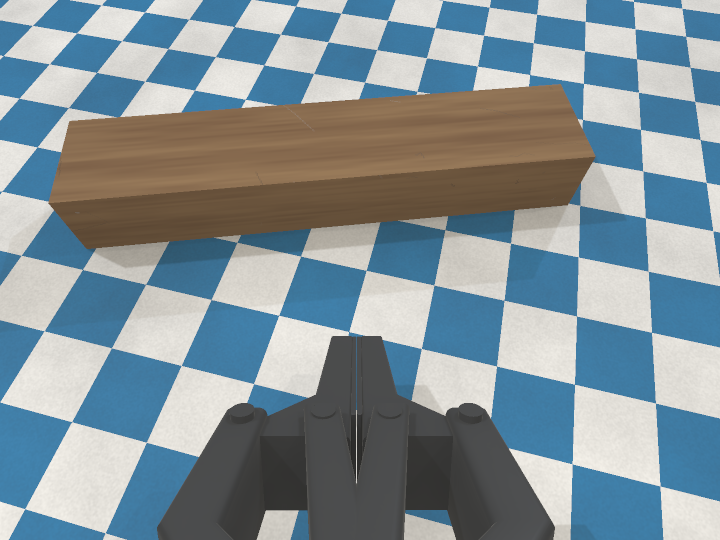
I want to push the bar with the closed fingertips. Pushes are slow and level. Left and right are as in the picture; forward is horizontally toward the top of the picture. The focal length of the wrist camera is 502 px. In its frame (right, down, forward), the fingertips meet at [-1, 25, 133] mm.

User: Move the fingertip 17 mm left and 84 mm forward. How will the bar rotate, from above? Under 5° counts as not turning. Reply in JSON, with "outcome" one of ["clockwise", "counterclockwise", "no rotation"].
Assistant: {"outcome": "clockwise"}

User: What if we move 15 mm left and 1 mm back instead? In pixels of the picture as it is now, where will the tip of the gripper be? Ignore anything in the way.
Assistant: [300, 369]

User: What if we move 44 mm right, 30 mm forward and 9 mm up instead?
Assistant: [512, 251]

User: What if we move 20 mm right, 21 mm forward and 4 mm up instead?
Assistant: [427, 286]

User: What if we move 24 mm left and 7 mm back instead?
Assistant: [262, 390]

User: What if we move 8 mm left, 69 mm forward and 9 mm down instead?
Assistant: [334, 185]
